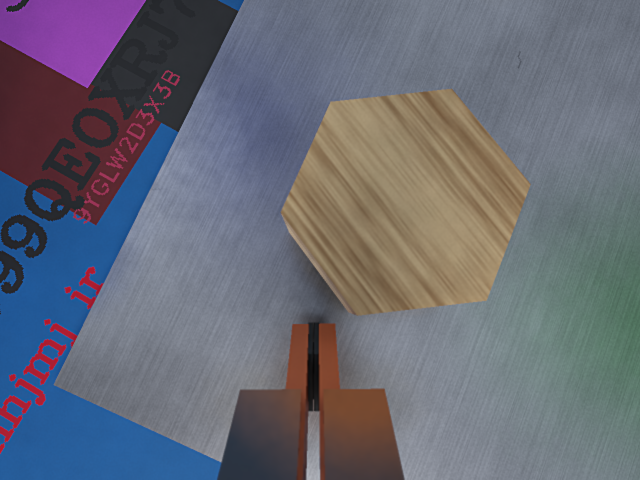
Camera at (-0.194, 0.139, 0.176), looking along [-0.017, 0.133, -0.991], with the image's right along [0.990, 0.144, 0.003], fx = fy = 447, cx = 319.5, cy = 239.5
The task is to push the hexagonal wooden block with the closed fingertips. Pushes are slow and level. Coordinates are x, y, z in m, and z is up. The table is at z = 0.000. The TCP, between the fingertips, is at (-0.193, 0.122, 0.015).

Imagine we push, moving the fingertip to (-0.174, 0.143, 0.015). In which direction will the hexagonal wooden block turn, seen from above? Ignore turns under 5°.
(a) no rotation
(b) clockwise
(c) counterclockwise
c
